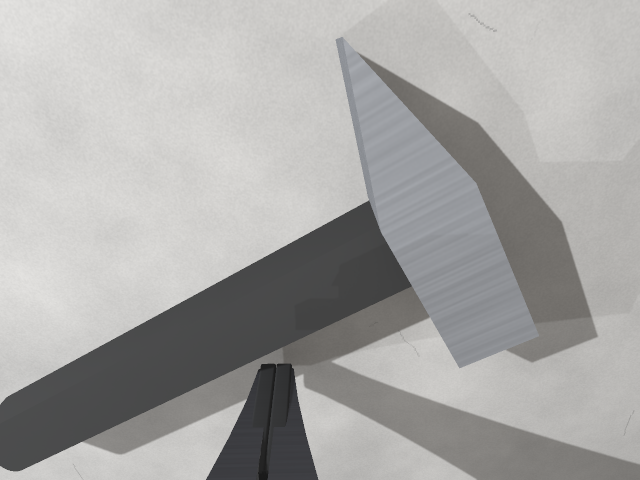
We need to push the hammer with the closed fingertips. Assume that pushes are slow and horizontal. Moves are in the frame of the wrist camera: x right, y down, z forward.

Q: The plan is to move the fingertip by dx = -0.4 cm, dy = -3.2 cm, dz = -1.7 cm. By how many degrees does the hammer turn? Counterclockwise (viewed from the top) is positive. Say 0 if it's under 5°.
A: -20

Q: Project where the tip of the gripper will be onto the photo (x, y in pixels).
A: [259, 297]

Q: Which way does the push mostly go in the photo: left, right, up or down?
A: up

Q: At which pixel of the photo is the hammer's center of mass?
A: [403, 249]
